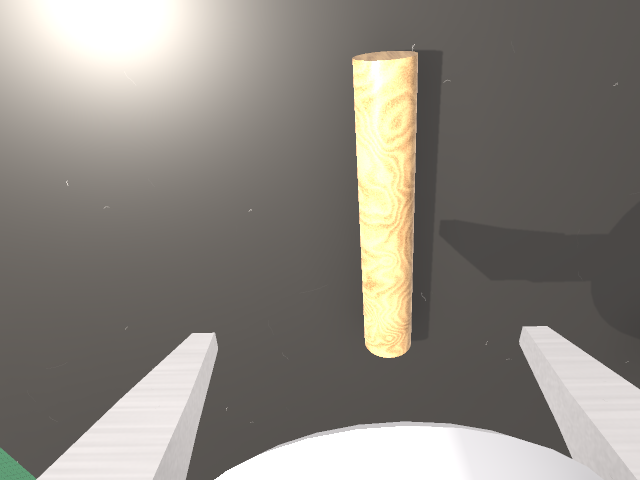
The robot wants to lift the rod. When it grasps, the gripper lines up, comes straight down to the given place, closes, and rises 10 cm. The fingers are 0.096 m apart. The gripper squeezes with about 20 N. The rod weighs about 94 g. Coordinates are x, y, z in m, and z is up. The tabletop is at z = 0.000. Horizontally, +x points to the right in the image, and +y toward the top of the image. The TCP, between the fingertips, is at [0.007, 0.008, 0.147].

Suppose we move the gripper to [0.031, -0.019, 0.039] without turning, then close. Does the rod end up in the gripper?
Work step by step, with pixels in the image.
Open fingertips: [306, 244] and [477, 240]
Their height above the table: 0.039 m
Way in: clear.
Between the pads: nothing. They close 0.006 m short of it.
Answer: No.

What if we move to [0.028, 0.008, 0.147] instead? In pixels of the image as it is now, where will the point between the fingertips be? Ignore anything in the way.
[433, 338]

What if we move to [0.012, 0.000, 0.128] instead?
[377, 319]

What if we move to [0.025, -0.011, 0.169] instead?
[430, 438]

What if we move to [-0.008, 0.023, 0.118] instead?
[320, 251]

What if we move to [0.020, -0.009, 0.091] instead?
[385, 279]

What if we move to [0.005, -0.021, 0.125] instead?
[353, 355]

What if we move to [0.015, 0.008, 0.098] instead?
[376, 255]

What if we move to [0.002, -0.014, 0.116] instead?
[344, 325]
